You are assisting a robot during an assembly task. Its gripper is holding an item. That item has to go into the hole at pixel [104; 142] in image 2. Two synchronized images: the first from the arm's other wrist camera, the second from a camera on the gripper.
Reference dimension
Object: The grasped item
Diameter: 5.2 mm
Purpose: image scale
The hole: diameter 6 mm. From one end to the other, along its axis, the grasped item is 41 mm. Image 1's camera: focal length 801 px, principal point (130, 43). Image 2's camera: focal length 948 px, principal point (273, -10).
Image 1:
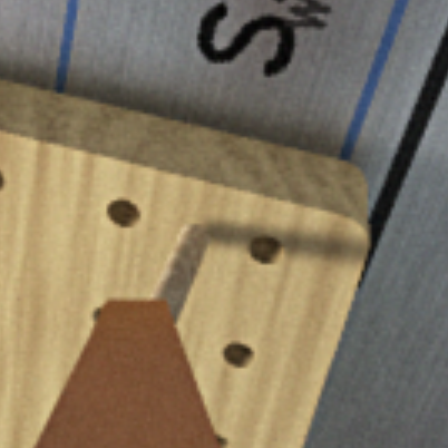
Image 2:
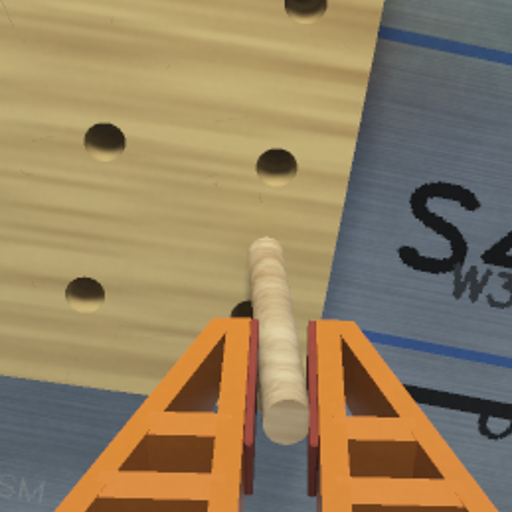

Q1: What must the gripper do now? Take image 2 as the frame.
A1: Swing the item's back end 2° to the left and 6° further from the camera, pivoting on its leading end. Shift the item 25.9 mm to the left and 12.4 mm nearer to the camera. Then push it straight in.
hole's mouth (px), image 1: (107, 318)
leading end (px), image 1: (195, 236)
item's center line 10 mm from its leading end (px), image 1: (180, 272)
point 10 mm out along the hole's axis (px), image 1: (92, 359)
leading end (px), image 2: (265, 254)
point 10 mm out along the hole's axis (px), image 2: (92, 171)
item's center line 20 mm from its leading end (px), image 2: (274, 322)
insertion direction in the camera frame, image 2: [-0.01, -0.24, 0.97]
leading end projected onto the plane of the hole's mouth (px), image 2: (265, 248)
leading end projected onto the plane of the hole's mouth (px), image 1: (197, 230)
